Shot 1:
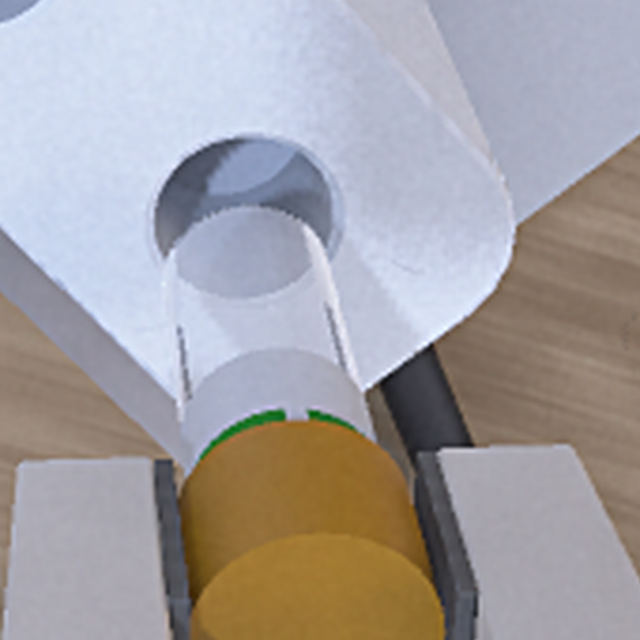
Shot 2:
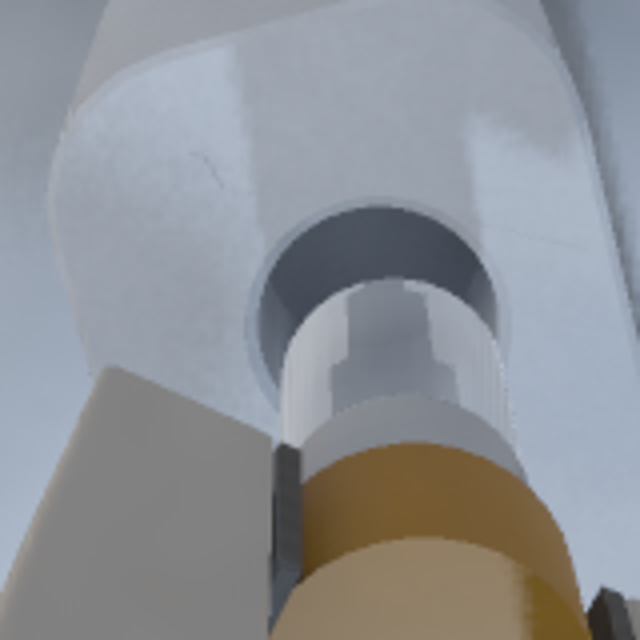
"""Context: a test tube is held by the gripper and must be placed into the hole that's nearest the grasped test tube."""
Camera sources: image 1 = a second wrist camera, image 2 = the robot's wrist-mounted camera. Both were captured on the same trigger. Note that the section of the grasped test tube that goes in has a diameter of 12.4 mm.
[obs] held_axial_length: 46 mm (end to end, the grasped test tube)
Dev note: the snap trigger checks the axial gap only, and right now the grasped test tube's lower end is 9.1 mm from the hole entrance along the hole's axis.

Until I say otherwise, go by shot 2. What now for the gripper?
It's lined up and straight, so push it straight in.
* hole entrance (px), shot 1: (244, 223)
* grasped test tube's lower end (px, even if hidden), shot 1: (245, 274)
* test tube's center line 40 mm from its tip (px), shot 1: (303, 577)
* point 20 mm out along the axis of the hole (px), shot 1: (268, 346)
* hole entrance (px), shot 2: (378, 328)
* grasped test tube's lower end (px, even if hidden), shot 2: (392, 382)
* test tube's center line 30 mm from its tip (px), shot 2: (409, 569)
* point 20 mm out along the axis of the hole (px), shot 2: (386, 433)
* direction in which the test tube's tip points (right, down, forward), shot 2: [0.00, -0.38, 0.92]
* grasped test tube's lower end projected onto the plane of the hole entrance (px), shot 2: (388, 337)
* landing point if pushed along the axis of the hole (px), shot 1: (234, 221)
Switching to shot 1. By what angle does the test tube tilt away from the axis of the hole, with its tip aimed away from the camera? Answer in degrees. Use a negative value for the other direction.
0
